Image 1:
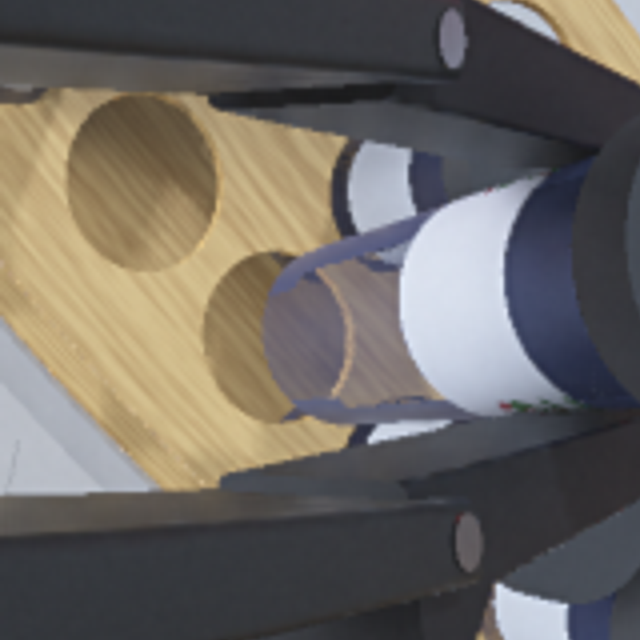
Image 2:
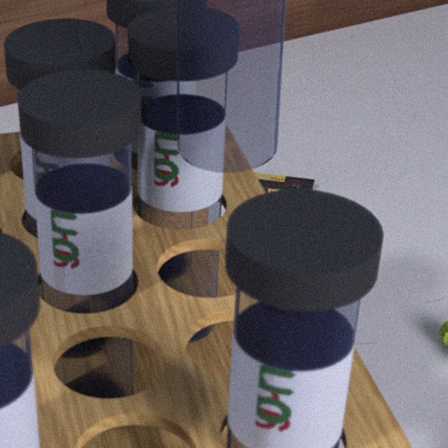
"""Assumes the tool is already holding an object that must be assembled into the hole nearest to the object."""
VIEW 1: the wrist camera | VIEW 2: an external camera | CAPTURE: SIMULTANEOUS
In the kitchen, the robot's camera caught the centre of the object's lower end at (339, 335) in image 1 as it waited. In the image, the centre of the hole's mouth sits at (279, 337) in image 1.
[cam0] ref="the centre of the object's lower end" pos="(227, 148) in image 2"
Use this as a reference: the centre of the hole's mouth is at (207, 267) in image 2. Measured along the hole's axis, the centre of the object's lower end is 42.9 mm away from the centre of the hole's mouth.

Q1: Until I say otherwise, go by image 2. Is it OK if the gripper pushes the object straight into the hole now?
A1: No. Swing the object's tail end 3° to the far side, pivoting on its tip. Move the object 4.1 mm left and 1.9 mm to the far side. Then push it straight in.
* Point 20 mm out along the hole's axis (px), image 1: (316, 336)
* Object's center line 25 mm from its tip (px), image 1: (400, 324)
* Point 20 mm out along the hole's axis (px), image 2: (210, 212)
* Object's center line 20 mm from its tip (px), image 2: (228, 85)
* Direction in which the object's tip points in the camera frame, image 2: [0.08, 0.77, 0.63]
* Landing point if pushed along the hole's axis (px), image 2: (221, 271)
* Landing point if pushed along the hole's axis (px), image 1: (257, 339)
